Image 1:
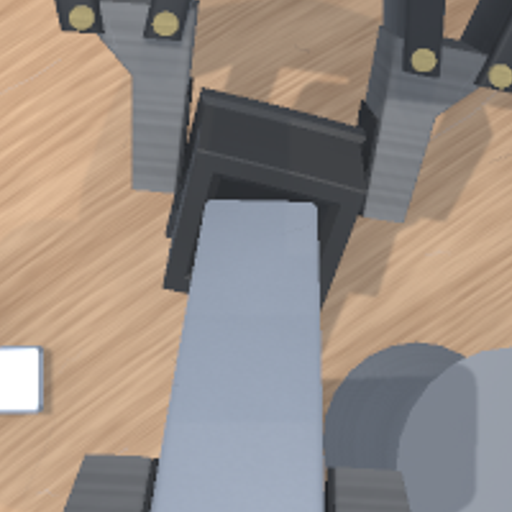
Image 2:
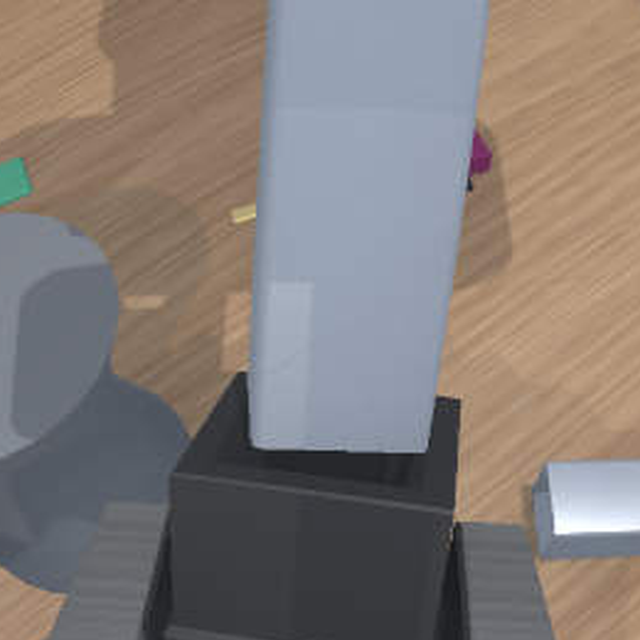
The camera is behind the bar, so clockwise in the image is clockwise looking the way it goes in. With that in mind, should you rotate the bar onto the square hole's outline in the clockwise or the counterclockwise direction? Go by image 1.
Rotate it in the clockwise direction.
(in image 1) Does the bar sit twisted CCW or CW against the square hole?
It sits twisted 15° CCW.
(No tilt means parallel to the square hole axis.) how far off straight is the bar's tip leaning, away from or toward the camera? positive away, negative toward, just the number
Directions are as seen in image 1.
+2°
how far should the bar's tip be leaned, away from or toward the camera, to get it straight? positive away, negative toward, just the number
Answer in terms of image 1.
-2°
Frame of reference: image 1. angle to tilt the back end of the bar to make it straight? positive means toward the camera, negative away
-2°
